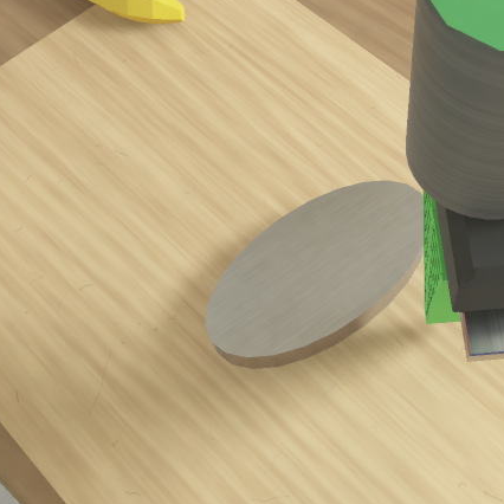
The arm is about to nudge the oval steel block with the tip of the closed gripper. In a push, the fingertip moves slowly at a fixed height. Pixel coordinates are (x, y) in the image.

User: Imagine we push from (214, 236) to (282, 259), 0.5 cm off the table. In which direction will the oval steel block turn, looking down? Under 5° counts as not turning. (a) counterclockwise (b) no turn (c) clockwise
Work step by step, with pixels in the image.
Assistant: In the image, it goes mostly right.
The center of mass is at (322, 270).
The push's line passes through the center of mass.
Pushing right, through the center of mass, slides it with almost no turn.
Answer: b
